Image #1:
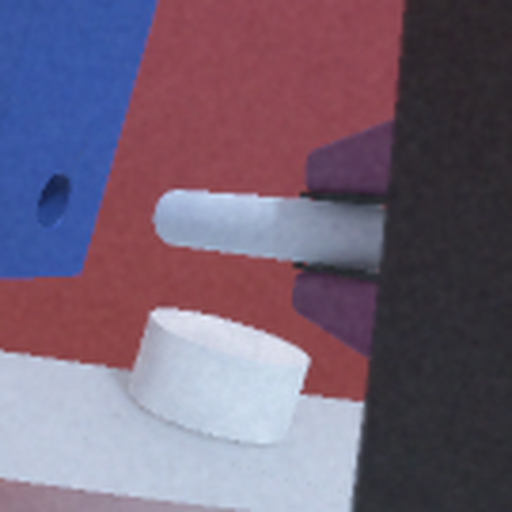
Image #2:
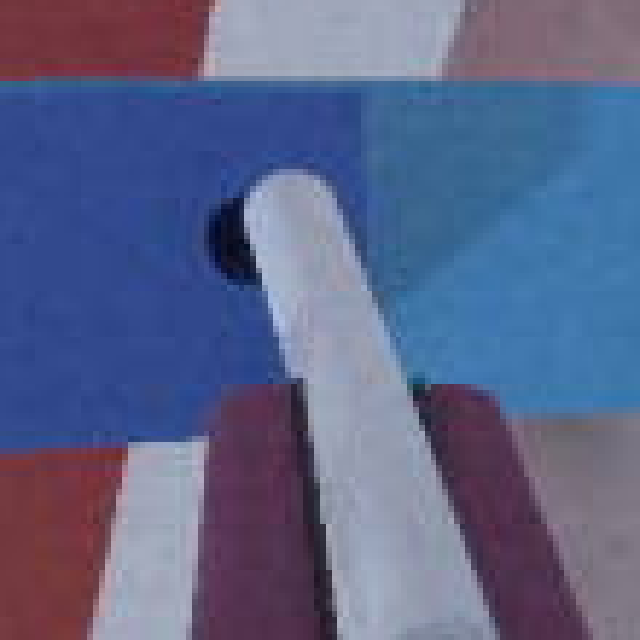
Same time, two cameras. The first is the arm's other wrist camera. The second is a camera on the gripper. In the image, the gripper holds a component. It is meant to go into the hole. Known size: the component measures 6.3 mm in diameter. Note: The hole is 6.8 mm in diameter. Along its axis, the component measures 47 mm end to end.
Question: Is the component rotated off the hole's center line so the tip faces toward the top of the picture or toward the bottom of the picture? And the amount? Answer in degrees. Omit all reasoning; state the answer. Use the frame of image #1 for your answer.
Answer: down, 8°
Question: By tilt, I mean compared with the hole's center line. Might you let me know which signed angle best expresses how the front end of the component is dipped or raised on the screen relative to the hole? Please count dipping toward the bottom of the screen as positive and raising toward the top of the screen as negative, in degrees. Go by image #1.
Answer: +8°
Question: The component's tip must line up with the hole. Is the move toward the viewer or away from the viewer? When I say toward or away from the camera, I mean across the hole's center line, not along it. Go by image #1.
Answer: toward
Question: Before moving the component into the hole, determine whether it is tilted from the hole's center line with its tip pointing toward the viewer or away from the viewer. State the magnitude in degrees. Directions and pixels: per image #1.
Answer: away, 28°
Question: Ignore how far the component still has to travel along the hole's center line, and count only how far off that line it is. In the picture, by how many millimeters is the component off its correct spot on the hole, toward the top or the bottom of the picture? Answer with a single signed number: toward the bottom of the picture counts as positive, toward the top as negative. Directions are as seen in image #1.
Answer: -2.9 mm
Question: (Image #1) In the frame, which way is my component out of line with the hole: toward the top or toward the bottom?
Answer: top
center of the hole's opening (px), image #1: (54, 201)
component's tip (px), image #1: (176, 217)
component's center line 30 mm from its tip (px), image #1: (369, 237)
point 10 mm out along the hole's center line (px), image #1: (126, 227)
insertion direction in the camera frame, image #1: [-0.84, -0.30, 0.45]
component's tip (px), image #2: (290, 212)
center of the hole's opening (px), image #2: (251, 239)
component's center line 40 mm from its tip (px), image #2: (408, 572)
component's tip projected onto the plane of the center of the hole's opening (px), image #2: (217, 213)
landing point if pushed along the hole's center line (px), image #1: (69, 180)
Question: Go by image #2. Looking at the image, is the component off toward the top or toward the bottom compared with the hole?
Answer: It's off toward the top of the image.
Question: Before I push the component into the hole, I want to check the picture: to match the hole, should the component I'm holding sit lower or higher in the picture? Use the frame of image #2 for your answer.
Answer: lower
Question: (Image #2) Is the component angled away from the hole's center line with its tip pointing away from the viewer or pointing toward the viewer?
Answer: away
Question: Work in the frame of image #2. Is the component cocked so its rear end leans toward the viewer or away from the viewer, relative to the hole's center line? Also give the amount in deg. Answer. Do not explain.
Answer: toward, 12°
